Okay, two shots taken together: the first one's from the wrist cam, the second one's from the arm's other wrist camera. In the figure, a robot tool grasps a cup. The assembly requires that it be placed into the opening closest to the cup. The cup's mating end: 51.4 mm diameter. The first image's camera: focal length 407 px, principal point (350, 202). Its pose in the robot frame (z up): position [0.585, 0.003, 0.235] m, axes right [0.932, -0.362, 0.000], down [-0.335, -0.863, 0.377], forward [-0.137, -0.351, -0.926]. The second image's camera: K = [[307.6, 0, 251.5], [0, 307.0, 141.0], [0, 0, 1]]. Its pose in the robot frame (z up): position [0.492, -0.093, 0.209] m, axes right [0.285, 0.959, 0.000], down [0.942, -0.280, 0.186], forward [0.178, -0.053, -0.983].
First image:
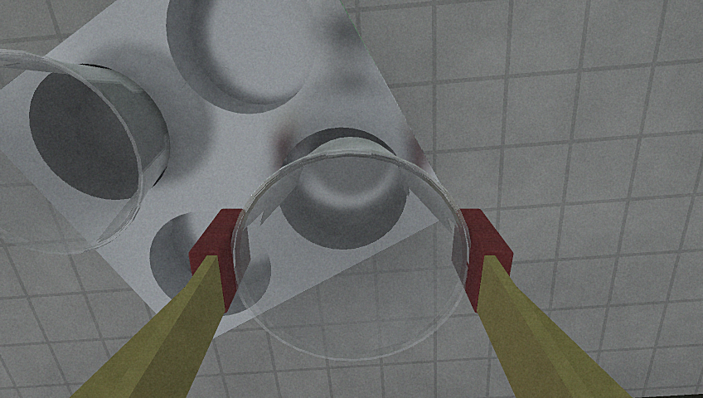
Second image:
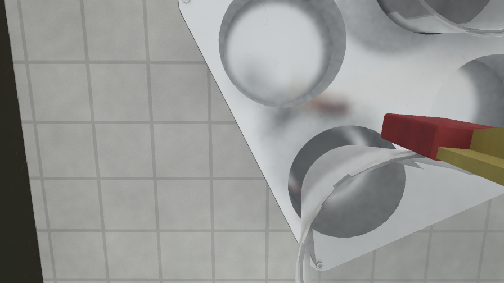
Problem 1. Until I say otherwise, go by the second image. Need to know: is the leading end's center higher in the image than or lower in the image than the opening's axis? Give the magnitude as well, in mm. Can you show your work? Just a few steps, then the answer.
Leading end at (350, 192), opening at (346, 183)
Gap along the axis ≈ 2.6 mm
Pushed straight in, it lands at (348, 191)
Its miss has a component of 7.7 px toward the bottom of the picture
Scale that way ≈ 1.8 px/mm
Offset = 7.7 / 1.8 = 4.3 mm
Answer: 4.3 mm lower

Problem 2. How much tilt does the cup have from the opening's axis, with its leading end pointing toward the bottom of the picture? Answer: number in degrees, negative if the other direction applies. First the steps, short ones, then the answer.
Leading end at (350, 192)
50 mm back along its center line: (393, 241)
If it were straight, that would be at (393, 241)
The difference has a component of 0.0 px toward the bottom of the picture
At about 2.54 px/mm, that's 0.0 / 2.54 = 0.0 mm
Its rear end leans asin(0.0 / 50) = 0° that way
Answer: 0

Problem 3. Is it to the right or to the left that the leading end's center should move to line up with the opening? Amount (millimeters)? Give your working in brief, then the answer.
Leading end at (350, 192), opening at (346, 183)
Gap along the axis ≈ 2.6 mm
Pushed straight in, it lands at (348, 191)
Its miss has a component of 2.6 px to the right
Scale that way ≈ 1.89 px/mm
Offset = 2.6 / 1.89 = 1.4 mm
Answer: 1.4 mm left

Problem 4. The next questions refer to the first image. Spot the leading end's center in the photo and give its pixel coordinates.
(350, 190)

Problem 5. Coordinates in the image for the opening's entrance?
(342, 192)

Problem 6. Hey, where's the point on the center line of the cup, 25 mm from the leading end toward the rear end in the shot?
(350, 212)

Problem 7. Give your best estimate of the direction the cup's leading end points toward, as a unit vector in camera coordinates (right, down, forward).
[0.00, -0.38, 0.93]

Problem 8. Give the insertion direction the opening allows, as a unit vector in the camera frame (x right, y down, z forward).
[0.00, -0.38, 0.93]

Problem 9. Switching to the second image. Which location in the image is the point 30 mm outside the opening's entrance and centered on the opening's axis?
(367, 205)

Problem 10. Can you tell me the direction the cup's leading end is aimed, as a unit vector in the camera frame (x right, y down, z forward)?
[0.00, -0.19, 0.98]

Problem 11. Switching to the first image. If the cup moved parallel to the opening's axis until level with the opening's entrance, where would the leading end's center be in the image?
(350, 188)

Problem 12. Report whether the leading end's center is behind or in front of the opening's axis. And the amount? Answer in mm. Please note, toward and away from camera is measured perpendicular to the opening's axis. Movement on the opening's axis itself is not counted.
1.8 mm in front

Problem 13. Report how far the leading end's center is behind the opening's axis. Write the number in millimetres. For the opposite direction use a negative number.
-1.8
